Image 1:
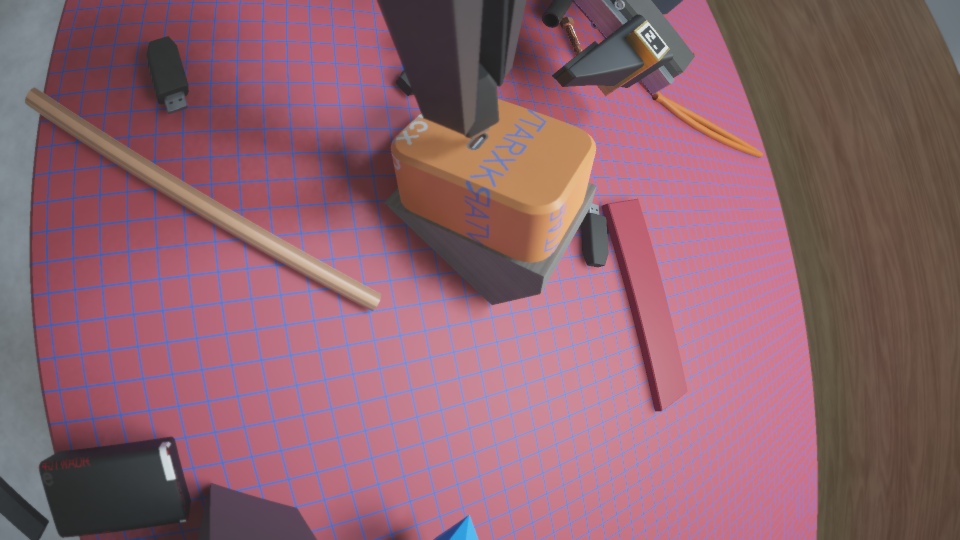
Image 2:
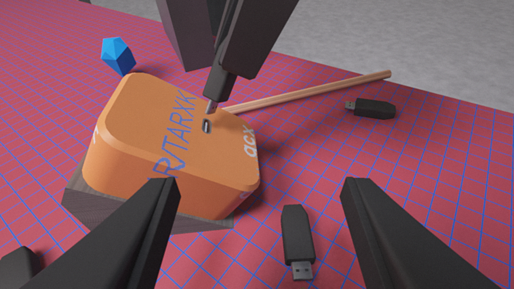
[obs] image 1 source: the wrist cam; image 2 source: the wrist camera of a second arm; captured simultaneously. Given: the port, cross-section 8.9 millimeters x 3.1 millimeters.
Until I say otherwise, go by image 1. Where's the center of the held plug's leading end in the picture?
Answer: (479, 132)
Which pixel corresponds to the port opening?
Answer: (477, 140)
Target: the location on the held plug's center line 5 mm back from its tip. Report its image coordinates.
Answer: (478, 124)
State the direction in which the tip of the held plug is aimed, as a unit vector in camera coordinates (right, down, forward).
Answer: [0.07, 0.21, 0.97]
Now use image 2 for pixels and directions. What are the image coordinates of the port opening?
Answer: (206, 125)
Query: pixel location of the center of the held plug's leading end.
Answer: (209, 113)
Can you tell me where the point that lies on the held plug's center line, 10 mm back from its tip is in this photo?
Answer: (217, 91)
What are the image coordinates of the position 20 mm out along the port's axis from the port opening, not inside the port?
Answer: (229, 93)
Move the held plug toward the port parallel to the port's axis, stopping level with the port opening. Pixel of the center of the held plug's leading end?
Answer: (203, 122)
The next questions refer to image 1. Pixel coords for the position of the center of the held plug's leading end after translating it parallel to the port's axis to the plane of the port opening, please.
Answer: (479, 145)
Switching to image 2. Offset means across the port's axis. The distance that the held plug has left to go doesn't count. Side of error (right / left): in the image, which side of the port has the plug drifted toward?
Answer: Left
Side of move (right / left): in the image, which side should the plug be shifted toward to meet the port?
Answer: Right
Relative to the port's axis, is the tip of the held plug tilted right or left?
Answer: right
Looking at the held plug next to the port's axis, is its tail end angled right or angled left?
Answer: left
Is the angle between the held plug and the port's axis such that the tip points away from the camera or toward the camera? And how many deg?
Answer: toward, 18 degrees
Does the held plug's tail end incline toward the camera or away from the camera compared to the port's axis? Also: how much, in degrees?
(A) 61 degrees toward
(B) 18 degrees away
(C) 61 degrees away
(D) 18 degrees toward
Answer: B
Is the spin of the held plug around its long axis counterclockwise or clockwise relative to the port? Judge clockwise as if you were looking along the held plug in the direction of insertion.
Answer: clockwise
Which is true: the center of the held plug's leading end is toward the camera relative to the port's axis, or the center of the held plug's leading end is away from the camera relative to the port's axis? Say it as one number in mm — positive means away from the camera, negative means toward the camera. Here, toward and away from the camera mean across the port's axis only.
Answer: +1
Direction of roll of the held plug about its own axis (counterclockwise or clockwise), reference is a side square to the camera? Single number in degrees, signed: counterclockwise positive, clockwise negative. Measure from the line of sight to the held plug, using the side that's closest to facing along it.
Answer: -19
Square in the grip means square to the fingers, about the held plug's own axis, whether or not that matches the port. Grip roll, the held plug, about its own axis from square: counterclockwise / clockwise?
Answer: clockwise
